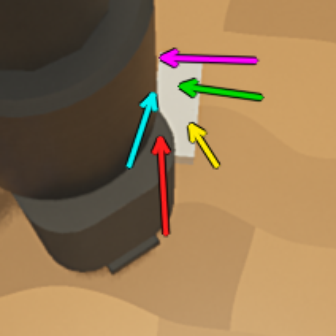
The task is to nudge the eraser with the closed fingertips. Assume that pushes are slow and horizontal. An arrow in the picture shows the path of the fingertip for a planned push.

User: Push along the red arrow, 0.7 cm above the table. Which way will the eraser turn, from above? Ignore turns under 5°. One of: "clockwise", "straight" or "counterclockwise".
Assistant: clockwise
